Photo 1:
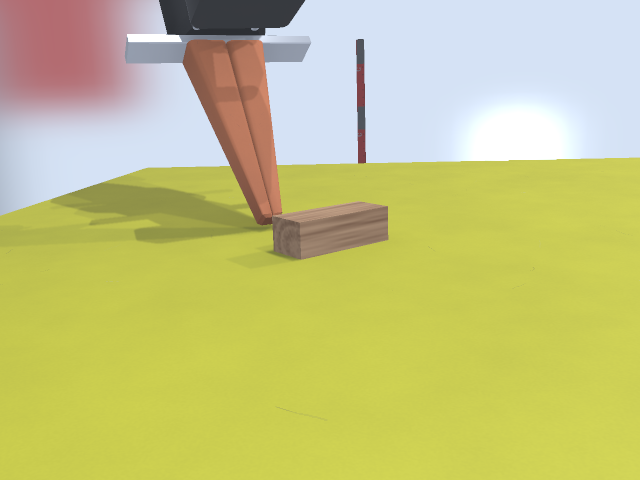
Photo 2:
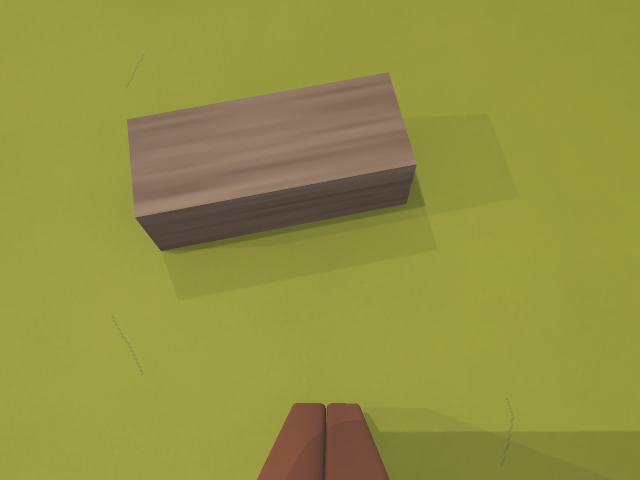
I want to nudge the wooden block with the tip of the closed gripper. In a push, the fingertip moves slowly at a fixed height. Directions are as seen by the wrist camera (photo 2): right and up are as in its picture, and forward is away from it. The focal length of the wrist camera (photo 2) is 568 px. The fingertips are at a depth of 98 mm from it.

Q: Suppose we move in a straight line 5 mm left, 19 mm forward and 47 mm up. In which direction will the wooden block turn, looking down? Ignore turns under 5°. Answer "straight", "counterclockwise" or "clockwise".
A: counterclockwise

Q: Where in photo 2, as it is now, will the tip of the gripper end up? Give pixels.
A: (303, 171)

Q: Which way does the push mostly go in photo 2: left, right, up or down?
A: up

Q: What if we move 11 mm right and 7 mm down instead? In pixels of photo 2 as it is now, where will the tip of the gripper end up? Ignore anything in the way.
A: (393, 472)

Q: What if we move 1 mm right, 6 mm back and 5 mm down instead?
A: (330, 474)

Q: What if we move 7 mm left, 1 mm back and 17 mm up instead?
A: (286, 328)

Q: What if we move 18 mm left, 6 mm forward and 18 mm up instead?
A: (225, 320)

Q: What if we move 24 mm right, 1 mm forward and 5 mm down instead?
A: (466, 456)
